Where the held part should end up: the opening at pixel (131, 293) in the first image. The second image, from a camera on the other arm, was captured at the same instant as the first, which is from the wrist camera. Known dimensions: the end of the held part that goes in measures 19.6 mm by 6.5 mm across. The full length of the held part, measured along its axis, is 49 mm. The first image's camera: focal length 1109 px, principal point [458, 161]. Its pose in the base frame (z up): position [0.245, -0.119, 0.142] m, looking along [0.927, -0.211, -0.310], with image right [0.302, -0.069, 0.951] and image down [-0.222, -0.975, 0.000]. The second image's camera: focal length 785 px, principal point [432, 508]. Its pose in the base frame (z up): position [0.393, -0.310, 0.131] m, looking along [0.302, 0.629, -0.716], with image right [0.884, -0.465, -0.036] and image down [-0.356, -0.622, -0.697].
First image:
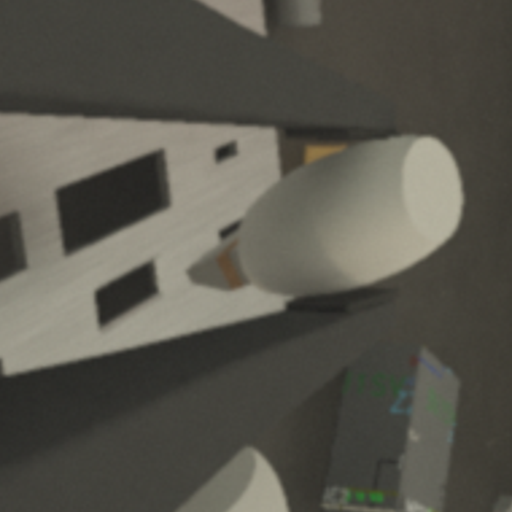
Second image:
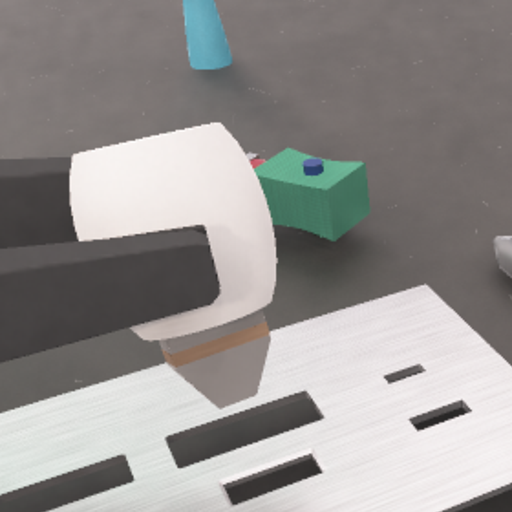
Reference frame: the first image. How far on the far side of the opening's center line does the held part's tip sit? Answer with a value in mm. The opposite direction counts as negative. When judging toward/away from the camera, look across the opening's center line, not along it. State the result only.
-4.3

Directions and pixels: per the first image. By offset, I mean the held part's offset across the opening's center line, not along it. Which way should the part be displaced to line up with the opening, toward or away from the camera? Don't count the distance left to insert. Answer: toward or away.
away
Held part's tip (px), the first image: [198, 267]
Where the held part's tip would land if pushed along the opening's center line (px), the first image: [119, 264]
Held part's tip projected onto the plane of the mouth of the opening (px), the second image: [253, 462]
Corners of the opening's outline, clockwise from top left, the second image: [221, 482], [310, 450], [323, 469], [232, 503]
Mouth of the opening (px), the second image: [272, 475]

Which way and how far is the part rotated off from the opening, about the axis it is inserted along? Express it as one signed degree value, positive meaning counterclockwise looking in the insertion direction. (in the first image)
+7.2°

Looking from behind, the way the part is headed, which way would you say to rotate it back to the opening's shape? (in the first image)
Clockwise.
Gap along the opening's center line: 16.9 mm
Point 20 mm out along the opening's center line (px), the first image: [224, 297]

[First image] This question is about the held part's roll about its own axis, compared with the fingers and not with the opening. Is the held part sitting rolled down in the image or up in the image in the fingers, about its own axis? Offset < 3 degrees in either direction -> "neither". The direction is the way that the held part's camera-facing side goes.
Down
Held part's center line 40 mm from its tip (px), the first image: [386, 204]
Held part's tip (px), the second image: [236, 400]
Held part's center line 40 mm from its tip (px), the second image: [167, 193]

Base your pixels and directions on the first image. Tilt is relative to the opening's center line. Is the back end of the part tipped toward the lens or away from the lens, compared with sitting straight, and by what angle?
Toward the lens, 6.8°

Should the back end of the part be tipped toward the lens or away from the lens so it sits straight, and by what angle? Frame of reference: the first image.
Away from the lens, 6.8°
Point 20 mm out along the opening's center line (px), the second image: [254, 401]
